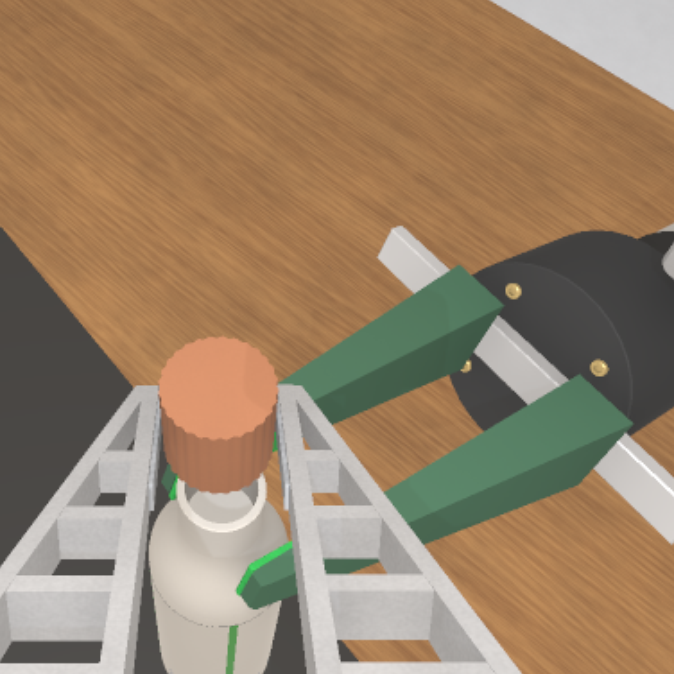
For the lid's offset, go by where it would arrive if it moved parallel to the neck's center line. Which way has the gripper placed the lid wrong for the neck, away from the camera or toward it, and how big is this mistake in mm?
Away from the camera, 9.2 mm.
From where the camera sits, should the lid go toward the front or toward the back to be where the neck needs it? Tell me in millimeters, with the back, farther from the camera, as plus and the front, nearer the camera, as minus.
-9.2 mm
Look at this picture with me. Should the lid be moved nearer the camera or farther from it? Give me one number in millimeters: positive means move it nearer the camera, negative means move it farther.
+9.2 mm
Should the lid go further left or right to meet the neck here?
right
